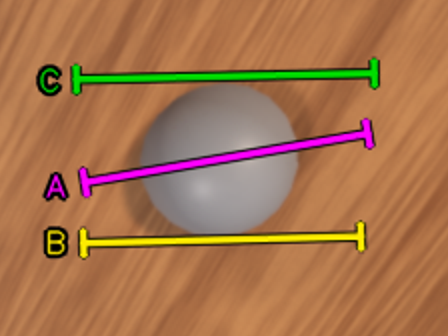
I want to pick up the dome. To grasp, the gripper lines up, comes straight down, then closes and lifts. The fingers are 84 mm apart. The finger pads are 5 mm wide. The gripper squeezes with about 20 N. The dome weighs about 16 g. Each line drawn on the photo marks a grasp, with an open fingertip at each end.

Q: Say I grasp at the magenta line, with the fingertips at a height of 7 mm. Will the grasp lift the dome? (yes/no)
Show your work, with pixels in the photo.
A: Open fingertips: (84, 182) and (367, 133)
Way in: clear.
The fingers overlap it by 17 mm from their tips.
Width at the pads: 44 mm
Once gripped, the pads press on it about 20° from head-on.
Weight: about 16 g
Center of mass: (223, 169), 3 mm horizontally from the middle of where it's gripped
The pads can hold that.
Answer: yes
